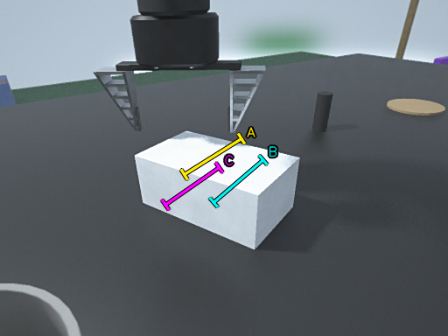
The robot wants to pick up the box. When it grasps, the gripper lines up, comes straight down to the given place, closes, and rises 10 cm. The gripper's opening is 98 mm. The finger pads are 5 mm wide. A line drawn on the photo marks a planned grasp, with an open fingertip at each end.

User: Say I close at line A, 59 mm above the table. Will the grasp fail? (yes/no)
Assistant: yes
